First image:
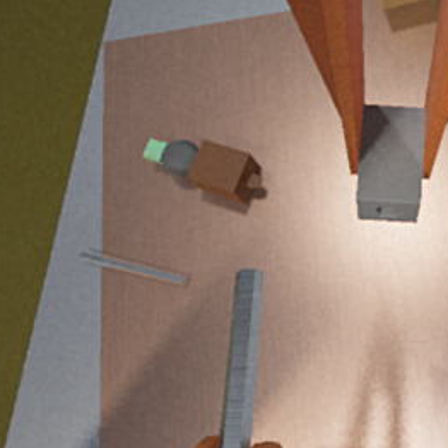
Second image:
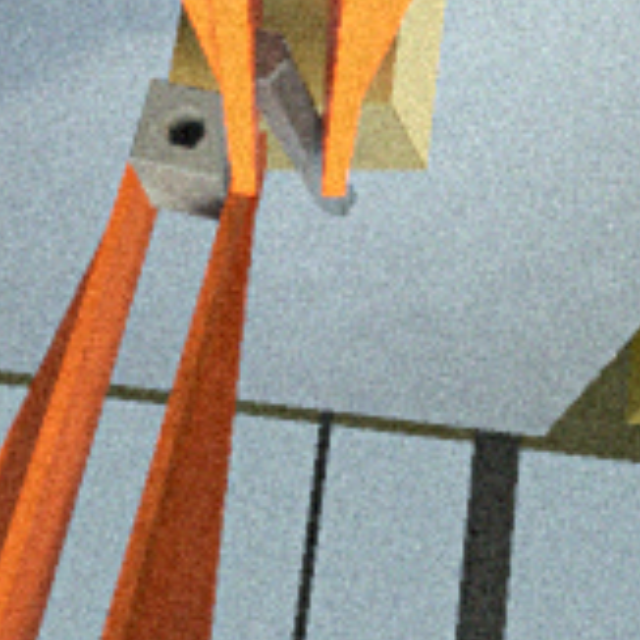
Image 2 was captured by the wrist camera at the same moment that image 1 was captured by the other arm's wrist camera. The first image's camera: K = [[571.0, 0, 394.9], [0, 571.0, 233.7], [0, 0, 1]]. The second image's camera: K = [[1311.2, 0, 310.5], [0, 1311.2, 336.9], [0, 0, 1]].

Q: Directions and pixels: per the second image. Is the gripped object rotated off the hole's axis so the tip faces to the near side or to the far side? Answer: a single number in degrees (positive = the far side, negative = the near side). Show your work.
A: If it were straight, the gripped object would be seen about 18° from end-on
It's seen about 14° from end-on
Its tail end leans 18 - 14 = 4° to the near side, so its tip points to the far side
Answer: 4

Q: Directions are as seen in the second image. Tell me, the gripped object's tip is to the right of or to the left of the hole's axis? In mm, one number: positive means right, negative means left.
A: 18.7

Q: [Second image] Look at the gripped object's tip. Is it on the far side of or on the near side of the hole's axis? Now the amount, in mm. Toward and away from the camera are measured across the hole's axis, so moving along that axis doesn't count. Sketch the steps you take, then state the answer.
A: The second image: tip at x=337, y=197, hole at x=185, y=127
The first image: tip at x=250, y=272, hole at x=387, y=212
Let g be the gap along the axis, d the offset away from the second image's camera, and s the offset to the right in the second image
s ≈ 18.7 mm
In the second image it looks -15.4 mm out along the axis: 0.38 g + 0.92 d - 0.11 s = -15.4
In the first image it looks 13.6 mm out along the axis: 0.93 g + 0.32 d + 0.16 s = 13.6
Solving: g = 19.1 mm, d = -22.4 mm
Answer: 22.4 mm to the near side

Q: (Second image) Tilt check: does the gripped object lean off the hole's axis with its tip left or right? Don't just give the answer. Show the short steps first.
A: Tip at x=337, y=197
50 mm back along its center line: x=276, y=85
If it were straight, that would be at x=327, y=39
The difference has a component of 60.1 px left
At about 10.38 px/mm, that's 60.1 / 10.38 = 5.8 mm
Its tail end leans asin(5.8 / 50) = 7° that way, so its tip points right
Answer: Right
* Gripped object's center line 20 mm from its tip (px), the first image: x=241, y=373
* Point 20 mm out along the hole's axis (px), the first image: x=382, y=297
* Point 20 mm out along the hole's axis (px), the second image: x=166, y=75
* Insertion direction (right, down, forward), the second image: [0.04, 0.20, 0.98]
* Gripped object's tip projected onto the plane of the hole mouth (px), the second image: x=339, y=237
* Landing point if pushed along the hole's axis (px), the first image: x=262, y=185
